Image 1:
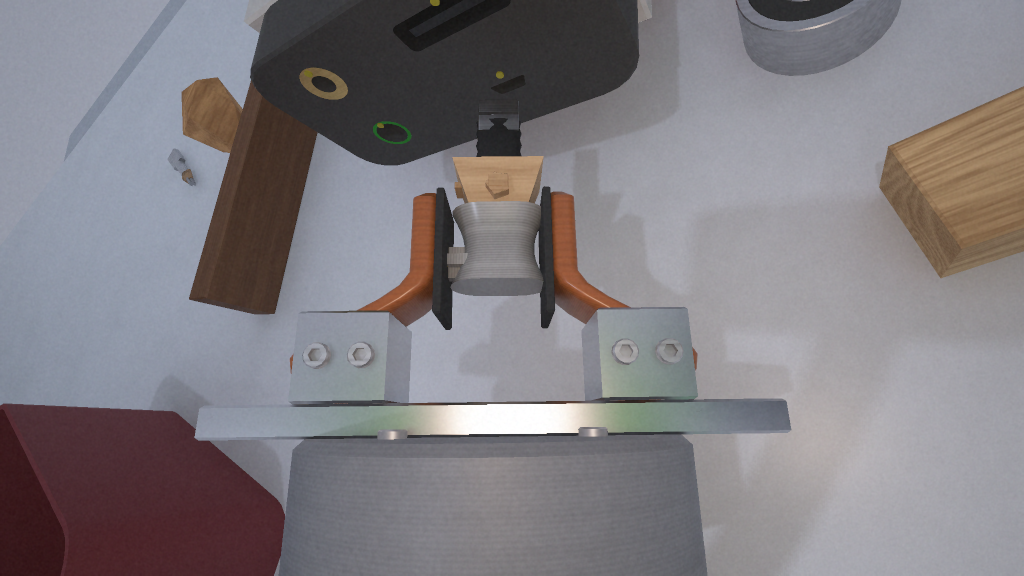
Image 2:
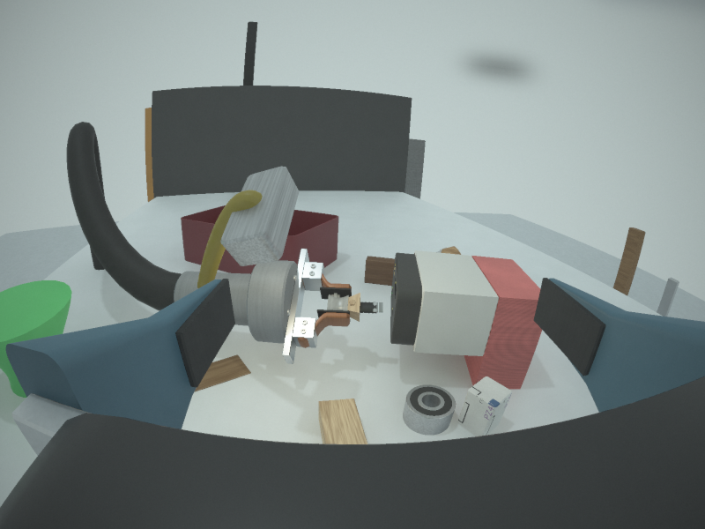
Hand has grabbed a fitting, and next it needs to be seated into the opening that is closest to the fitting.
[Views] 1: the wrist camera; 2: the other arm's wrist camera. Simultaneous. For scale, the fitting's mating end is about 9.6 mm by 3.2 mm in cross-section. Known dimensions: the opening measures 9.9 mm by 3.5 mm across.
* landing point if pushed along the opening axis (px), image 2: (392,309)
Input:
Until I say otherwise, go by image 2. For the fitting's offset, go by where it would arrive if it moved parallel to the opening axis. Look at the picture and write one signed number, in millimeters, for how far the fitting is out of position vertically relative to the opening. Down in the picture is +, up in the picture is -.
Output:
-3.8 mm
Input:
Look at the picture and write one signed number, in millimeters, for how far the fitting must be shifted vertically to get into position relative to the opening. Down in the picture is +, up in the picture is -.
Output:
+3.8 mm
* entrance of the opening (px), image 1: (509,85)
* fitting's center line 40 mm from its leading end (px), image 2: (335,306)
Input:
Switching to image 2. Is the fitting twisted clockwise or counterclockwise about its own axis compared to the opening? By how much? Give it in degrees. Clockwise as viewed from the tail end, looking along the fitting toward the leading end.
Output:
clockwise, 32°
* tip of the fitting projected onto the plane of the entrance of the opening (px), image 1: (500,75)
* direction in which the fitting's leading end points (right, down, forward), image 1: [-0.01, -0.96, 0.28]
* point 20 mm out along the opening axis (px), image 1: (505,154)
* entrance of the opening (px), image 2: (392,313)
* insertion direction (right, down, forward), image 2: [0.99, 0.09, -0.08]
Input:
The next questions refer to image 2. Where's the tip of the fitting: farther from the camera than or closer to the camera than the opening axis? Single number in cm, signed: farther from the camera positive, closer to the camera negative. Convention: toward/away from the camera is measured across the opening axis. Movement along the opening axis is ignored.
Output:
-0.20
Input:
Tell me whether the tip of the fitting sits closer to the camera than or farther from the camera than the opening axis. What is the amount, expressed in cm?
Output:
closer, 0.20 cm
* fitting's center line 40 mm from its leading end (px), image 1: (499,259)
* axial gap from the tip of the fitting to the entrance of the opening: 0.84 cm
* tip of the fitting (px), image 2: (382,308)
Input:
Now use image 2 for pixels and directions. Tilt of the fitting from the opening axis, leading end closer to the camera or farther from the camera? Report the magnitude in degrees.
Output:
farther, 1°
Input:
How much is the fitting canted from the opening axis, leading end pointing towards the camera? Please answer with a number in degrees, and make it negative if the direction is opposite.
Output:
-1
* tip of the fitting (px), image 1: (498,103)
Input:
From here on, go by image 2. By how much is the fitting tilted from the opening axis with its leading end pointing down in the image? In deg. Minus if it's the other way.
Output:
-3
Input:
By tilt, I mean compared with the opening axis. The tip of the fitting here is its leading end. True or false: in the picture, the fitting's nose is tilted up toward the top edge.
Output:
True
